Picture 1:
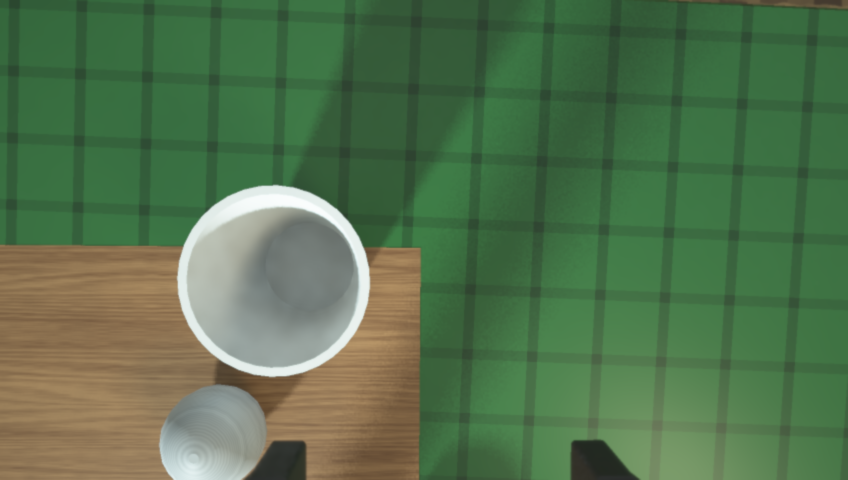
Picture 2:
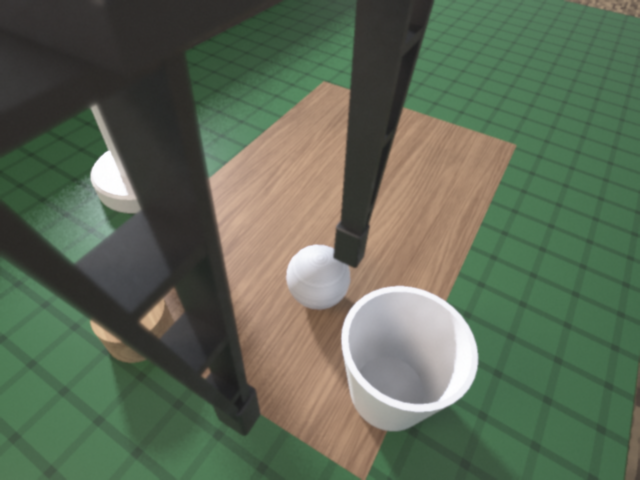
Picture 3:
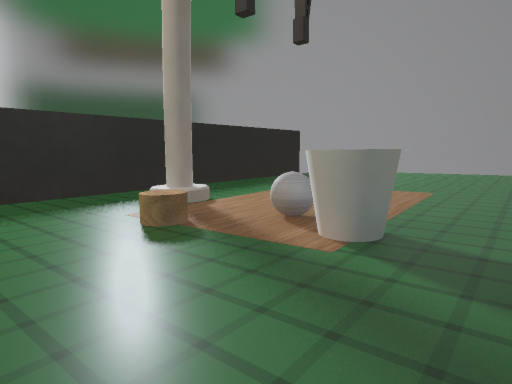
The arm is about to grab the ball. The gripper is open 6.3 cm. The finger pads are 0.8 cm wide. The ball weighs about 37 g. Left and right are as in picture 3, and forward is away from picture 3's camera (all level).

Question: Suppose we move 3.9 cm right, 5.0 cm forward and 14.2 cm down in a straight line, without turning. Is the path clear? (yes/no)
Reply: no
